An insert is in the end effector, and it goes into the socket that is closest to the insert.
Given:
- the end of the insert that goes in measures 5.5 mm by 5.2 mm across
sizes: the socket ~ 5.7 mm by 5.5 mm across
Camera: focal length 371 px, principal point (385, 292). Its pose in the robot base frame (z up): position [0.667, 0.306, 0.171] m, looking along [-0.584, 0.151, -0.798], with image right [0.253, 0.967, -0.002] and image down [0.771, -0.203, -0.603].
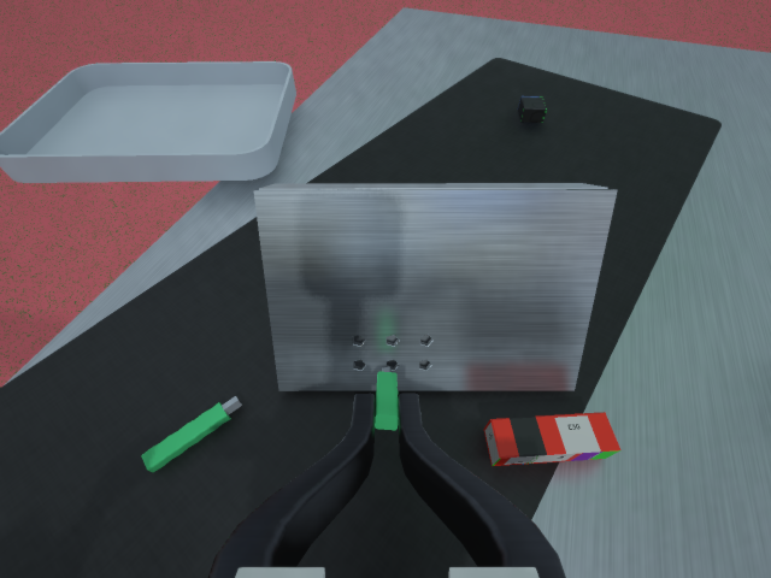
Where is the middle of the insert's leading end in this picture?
(386, 371)

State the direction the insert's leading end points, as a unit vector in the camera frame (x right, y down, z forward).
[0.01, -0.20, 0.98]

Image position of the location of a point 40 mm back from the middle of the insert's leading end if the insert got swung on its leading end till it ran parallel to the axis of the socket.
(387, 434)

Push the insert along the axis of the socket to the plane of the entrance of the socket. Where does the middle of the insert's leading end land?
(386, 368)

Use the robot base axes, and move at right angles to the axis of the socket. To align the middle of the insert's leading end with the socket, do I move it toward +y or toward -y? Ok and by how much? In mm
+y, 3 mm

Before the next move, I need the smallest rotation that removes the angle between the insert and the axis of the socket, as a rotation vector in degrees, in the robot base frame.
[2, 9, 0]

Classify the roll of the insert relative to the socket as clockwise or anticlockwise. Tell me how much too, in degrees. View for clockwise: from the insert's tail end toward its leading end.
Can't tell exactly from this view: somewhere between 29.0° clockwise and 1.0° clockwise. I'd look again from closer, or from another side.

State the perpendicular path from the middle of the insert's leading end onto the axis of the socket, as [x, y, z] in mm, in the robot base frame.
[-0.3, 2.5, 1.5]

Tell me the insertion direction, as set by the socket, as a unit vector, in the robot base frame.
[-0.82, 0.21, -0.53]

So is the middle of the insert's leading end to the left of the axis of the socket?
Yes

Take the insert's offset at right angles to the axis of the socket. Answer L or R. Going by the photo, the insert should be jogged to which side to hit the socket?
R

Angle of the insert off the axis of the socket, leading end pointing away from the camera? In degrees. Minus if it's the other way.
9.5

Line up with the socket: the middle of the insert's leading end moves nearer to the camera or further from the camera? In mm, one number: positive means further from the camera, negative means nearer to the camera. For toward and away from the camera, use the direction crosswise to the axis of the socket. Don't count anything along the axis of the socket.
-2

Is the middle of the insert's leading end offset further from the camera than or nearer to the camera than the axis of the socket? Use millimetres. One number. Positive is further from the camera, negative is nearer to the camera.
2
